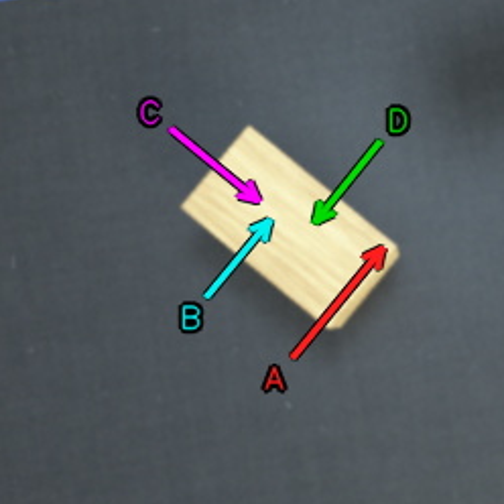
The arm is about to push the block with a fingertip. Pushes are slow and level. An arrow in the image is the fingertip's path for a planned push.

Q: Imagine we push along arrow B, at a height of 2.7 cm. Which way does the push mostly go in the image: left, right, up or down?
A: up

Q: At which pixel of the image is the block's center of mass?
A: (297, 232)

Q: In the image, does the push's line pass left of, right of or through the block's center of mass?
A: Left of it

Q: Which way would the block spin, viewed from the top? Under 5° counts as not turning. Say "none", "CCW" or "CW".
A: CW
